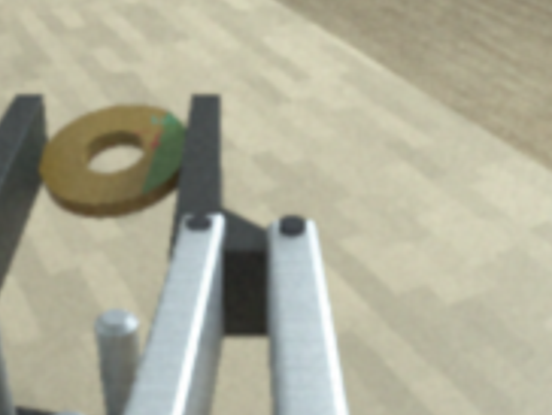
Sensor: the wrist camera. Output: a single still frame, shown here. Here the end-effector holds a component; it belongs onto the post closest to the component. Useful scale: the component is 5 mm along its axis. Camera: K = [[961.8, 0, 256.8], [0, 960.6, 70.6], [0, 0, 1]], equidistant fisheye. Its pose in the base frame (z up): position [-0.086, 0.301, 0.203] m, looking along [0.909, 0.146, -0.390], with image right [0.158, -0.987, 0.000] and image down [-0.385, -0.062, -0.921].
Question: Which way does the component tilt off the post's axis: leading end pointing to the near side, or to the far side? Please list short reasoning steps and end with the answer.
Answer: If it were straight, the component would be seen about 62° from end-on
It's seen about 51° from end-on
Its rear end leans 62 - 51 = 11° to the near side, so its leading end points to the far side
=> far side
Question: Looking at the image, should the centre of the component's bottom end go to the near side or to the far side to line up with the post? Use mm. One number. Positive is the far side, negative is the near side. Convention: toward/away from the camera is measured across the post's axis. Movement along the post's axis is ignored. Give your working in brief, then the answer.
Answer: Leading end at (117, 167), post at (115, 316)
Gap along the axis ≈ 37.1 mm
Pushed straight on, it lands at (129, 303)
Its miss has a component of 11.4 px to the far side
Scale that way ≈ 2.53 px/mm
Offset = 11.4 / 2.53 = 4.5 mm
=> -4.5
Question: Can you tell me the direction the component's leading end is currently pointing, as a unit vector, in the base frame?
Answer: [0.23, -0.09, -0.97]
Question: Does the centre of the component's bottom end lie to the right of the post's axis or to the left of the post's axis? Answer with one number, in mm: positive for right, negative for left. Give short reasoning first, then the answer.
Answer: Leading end at (117, 167), post at (115, 316)
Gap along the axis ≈ 37.1 mm
Pushed straight on, it lands at (129, 303)
Its miss has a component of 15.0 px right
Scale that way ≈ 4.25 px/mm
Offset = 15.0 / 4.25 = 3.5 mm
=> 3.5
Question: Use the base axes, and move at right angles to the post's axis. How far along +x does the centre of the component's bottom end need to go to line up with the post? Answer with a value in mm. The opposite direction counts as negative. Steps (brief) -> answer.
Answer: Move right ≈ -3.5 mm, along [0.33, -0.95, 0.00]
Move to the far side ≈ -4.5 mm, along [0.95, 0.33, 0.00]
x: -3.5 × 0.33 + -4.5 × 0.95 = -5.4 mm
=> -5.4
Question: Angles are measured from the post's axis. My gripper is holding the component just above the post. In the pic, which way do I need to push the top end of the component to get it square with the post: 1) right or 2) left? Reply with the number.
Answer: 1
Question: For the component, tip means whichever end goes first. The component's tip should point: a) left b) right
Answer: a
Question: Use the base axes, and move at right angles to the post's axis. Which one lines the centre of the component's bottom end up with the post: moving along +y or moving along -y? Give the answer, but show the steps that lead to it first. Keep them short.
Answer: Move right ≈ -3.5 mm, along [0.33, -0.95, 0.00]
Move to the far side ≈ -4.5 mm, along [0.95, 0.33, 0.00]
y: -3.5 × -0.95 + -4.5 × 0.33 = 1.8 mm
=> +y
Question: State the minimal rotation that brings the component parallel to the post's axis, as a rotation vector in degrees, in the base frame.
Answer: [5, 13, 0]
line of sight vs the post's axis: 53 degrees
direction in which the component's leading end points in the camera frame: [0.12, 0.81, 0.57]
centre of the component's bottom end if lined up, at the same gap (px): (102, 178)
